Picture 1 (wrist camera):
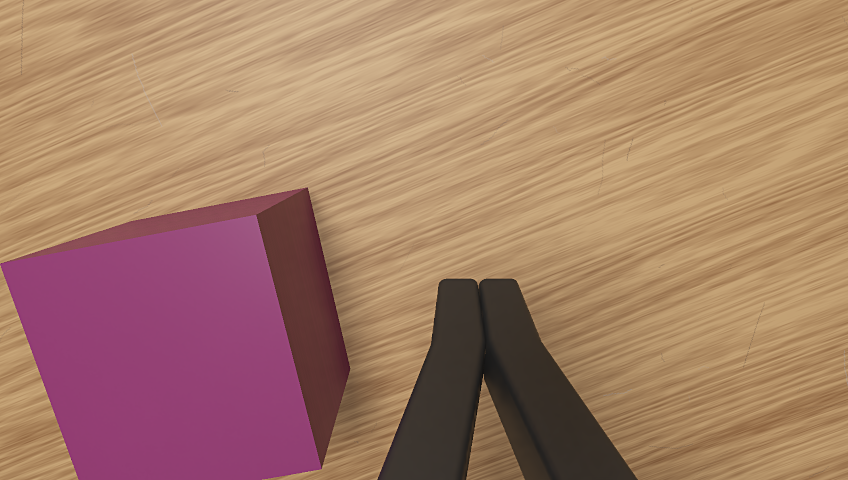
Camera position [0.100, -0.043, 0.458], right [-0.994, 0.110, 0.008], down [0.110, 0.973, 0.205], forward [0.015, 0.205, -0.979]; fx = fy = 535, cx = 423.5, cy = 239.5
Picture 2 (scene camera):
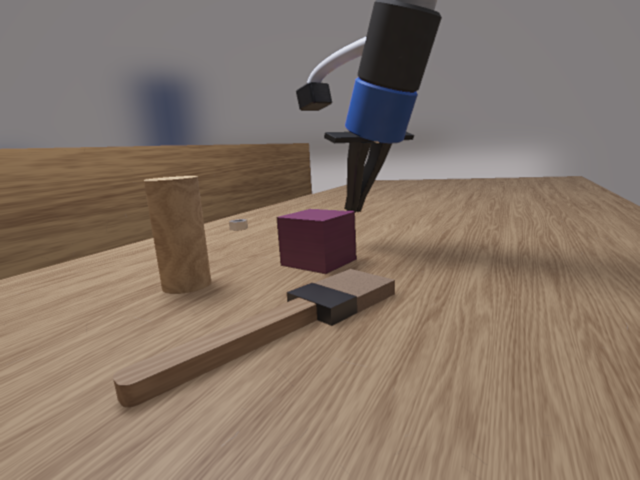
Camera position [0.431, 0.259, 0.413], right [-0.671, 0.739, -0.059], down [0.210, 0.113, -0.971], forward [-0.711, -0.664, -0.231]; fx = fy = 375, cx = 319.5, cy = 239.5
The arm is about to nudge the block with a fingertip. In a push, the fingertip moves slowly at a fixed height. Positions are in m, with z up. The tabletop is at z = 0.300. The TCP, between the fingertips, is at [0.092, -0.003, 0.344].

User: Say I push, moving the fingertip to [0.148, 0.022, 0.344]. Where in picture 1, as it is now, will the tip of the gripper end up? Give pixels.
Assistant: [247, 432]

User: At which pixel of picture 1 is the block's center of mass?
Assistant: [212, 327]

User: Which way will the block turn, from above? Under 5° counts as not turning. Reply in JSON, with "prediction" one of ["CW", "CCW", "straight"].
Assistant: {"prediction": "CW"}

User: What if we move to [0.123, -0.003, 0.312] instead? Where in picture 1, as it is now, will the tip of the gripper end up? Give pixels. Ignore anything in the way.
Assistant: [352, 277]

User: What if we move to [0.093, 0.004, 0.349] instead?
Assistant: [478, 341]
